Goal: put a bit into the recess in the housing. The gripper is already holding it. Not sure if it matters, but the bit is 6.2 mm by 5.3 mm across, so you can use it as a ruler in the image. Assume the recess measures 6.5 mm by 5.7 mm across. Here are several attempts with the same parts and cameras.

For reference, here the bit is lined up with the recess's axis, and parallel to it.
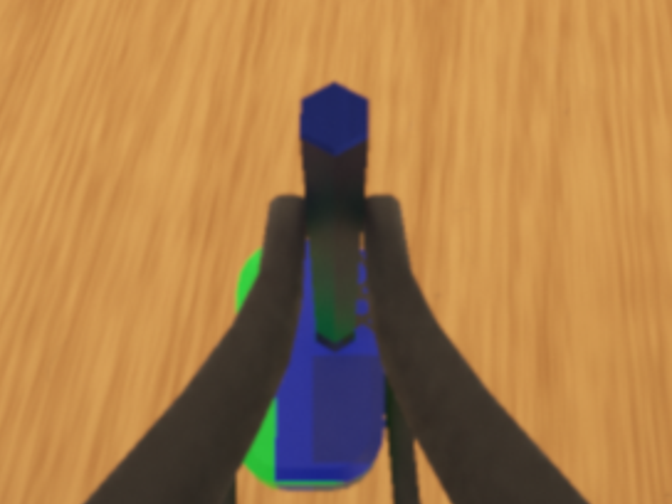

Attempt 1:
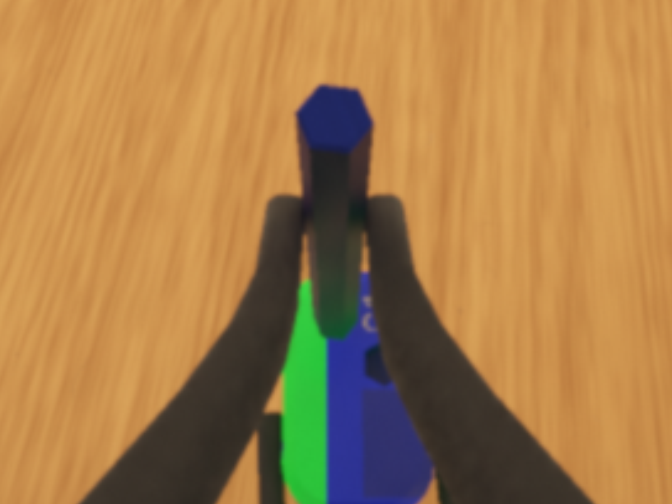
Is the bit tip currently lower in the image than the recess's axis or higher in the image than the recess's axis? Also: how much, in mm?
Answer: Higher, 4.1 mm
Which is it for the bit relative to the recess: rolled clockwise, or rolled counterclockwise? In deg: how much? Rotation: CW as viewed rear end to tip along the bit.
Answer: Counterclockwise, 22°
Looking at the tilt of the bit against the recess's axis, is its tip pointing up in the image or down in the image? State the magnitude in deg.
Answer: 0°
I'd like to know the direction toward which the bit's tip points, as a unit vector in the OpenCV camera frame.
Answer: [0.00, 0.45, 0.89]
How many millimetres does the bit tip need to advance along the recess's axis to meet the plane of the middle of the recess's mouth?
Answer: Can't tell exactly from nearly end-on: about 7 to 25 mm. A look from the side would settle it.
